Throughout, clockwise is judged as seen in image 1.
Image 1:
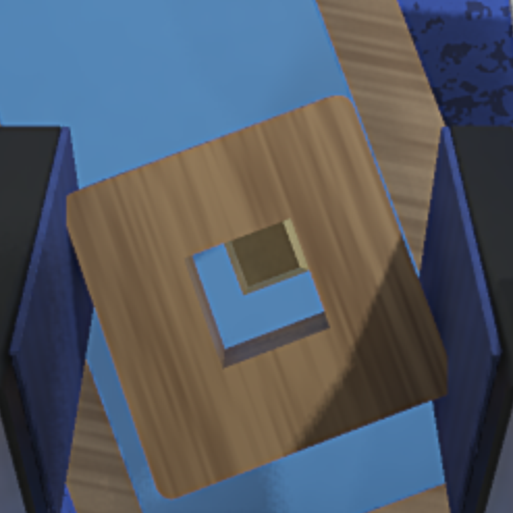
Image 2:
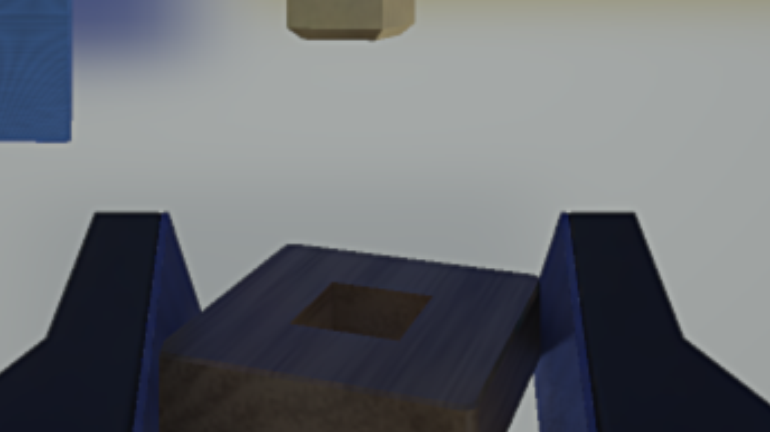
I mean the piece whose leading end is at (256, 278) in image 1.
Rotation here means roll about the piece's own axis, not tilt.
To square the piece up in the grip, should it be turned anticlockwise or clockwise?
clockwise
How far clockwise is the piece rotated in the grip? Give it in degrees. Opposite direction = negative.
-20
